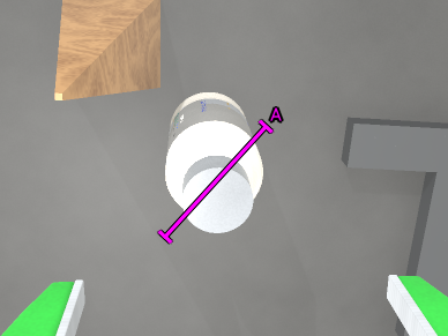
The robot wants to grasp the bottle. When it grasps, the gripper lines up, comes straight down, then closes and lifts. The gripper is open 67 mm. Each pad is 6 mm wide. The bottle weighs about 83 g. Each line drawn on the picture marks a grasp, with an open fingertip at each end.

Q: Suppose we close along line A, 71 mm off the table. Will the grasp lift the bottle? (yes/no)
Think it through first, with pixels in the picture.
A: Open fingertips: (165, 236) and (265, 126)
Way in: clear.
The fingers overlap it by 22 mm from their tips.
Width at the pads: 35 mm
Once gripped, the pads press on it about 30° from head-on.
Weight: about 83 g
Center of mass: (211, 154), 1 mm horizontally from the middle of where it's gripped
The pads can hold that.
Answer: yes
